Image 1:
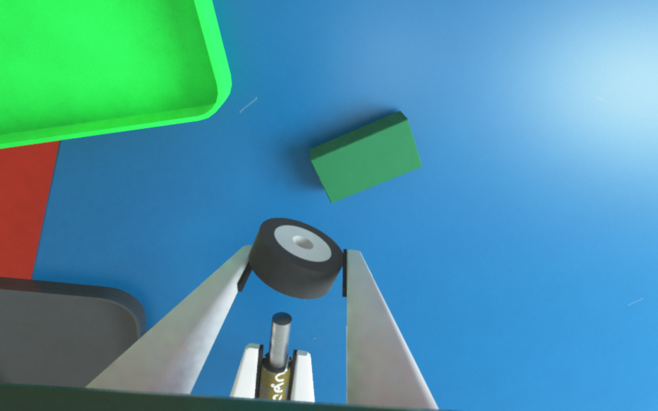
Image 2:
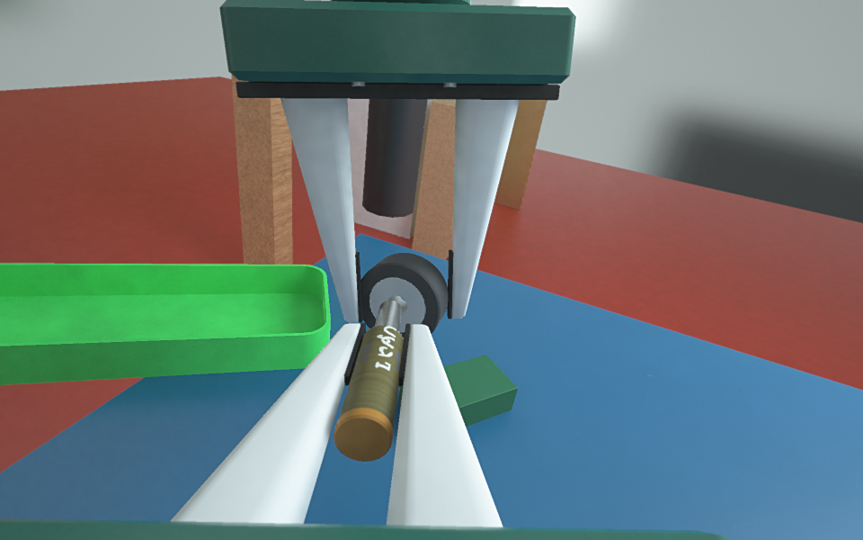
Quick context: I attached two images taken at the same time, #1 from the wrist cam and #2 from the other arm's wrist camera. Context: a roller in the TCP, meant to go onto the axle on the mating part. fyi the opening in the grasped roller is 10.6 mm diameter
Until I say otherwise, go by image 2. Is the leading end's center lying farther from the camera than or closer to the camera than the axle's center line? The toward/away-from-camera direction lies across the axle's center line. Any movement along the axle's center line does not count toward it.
Farther
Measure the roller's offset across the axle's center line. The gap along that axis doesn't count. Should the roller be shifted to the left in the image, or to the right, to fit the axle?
It should be shifted to the left.
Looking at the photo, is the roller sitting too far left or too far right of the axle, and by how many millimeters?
Too far right, 2.4 mm
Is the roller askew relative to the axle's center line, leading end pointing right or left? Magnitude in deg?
Left, 16°
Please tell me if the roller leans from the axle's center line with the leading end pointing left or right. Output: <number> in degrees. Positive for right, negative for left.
-16
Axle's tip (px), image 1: [282, 318]
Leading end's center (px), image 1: [290, 269]
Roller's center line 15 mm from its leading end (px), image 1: [302, 244]
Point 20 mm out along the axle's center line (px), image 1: [285, 284]
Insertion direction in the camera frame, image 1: [-0.14, 0.92, 0.36]
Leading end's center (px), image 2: [396, 305]
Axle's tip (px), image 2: [390, 310]
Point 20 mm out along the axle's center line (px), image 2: [394, 291]
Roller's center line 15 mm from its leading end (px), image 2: [407, 293]
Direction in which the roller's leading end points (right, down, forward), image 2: [-0.29, 0.33, -0.90]
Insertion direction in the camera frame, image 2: [-0.01, 0.36, -0.93]
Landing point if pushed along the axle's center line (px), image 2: [392, 328]
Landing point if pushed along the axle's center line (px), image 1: [286, 307]
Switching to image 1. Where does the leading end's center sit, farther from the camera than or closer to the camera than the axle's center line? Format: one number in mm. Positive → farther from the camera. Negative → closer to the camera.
8.6
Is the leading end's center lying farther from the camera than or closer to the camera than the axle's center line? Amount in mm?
Farther, 8.6 mm
